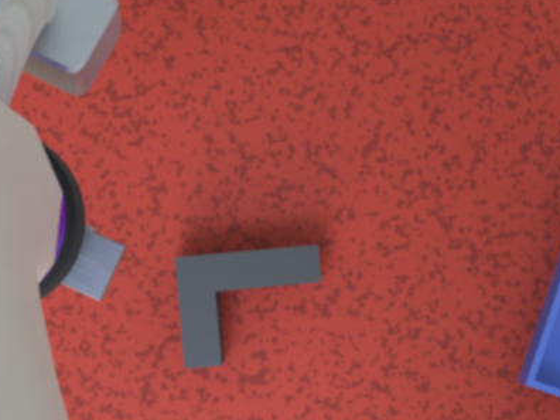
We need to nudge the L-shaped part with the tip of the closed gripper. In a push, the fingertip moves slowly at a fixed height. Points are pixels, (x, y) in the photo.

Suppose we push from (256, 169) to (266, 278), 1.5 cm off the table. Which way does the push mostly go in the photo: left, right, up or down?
down

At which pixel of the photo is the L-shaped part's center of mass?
(233, 289)

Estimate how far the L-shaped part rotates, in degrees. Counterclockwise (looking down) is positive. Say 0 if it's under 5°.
-26
